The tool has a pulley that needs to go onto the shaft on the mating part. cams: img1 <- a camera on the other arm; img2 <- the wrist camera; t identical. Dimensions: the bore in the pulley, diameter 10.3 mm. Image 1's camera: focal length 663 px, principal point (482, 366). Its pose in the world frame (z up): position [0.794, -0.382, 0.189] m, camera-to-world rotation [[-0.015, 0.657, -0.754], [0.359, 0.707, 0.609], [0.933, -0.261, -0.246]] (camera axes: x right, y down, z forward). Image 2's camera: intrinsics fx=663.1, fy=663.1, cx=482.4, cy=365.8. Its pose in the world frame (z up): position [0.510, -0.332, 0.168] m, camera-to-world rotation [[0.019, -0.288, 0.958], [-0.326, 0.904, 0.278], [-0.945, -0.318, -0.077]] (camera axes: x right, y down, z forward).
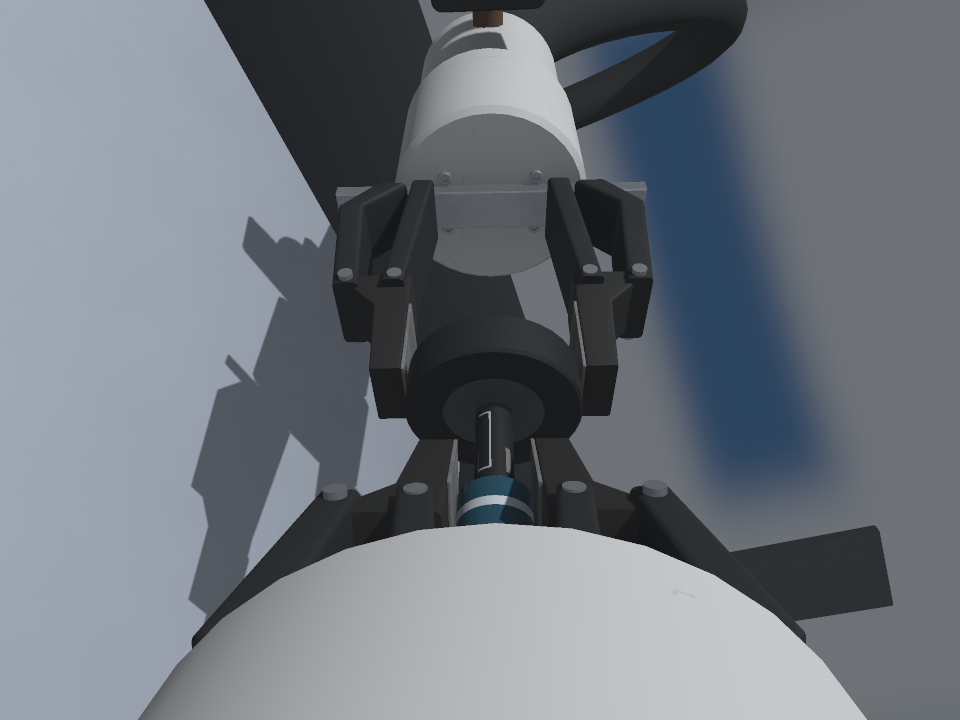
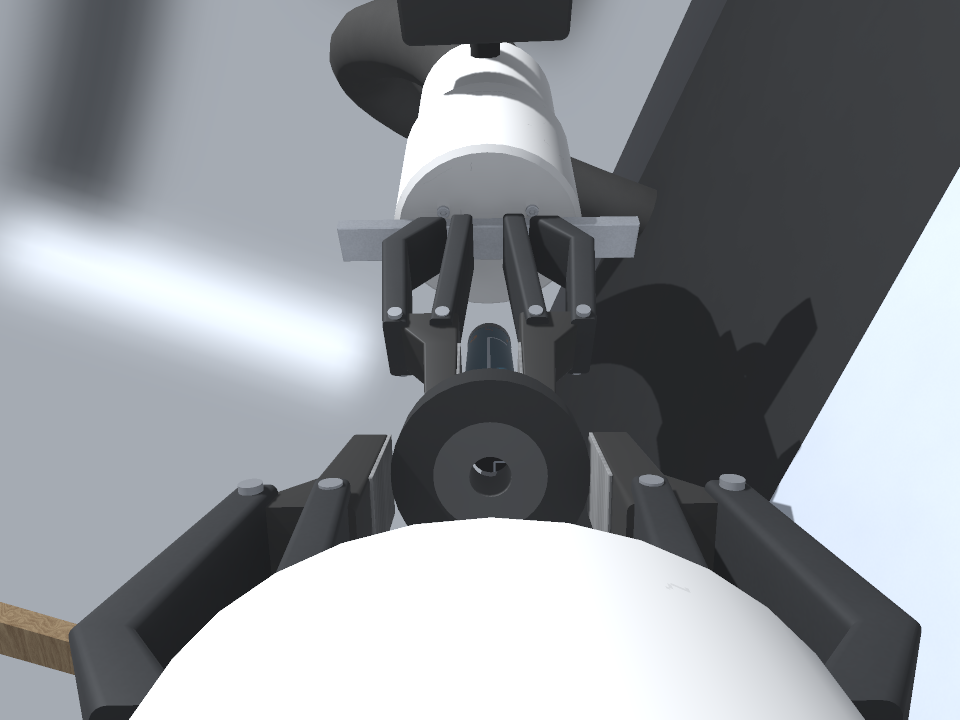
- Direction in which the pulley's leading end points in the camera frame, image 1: [-0.01, 0.71, -0.71]
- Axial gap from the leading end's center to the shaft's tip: 1.8 mm
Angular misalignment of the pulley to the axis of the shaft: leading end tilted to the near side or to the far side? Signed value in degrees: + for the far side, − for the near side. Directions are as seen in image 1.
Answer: 4
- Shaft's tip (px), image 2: (490, 455)
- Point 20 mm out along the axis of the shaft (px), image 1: (492, 369)
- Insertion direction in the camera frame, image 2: [0.01, -0.29, 0.96]
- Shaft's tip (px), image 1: (493, 419)
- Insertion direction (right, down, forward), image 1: [0.00, 0.65, -0.76]
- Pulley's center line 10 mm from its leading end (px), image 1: (493, 387)
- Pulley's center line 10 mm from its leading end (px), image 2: (490, 472)
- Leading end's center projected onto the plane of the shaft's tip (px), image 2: (490, 454)
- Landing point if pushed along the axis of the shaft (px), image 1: (493, 419)
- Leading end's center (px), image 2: (490, 457)
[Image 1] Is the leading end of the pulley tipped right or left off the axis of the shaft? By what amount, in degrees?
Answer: 0°
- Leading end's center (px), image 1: (493, 414)
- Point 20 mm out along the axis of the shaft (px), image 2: (491, 491)
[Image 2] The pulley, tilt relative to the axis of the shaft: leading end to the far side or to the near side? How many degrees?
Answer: 4° to the far side
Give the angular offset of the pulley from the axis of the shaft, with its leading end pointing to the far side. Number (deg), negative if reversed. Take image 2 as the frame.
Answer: 4
